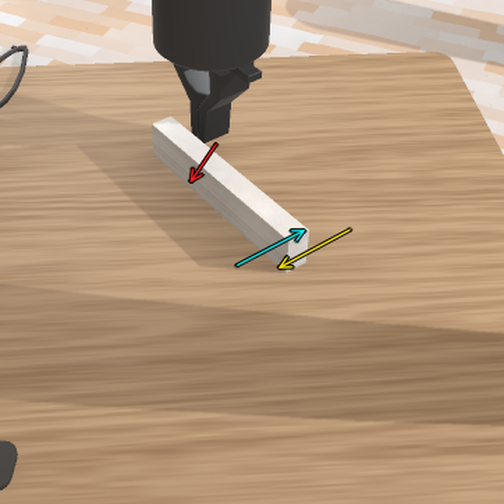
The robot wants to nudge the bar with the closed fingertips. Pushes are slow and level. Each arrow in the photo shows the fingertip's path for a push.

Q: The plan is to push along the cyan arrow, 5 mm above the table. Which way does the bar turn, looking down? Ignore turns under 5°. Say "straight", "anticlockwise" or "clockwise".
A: anticlockwise
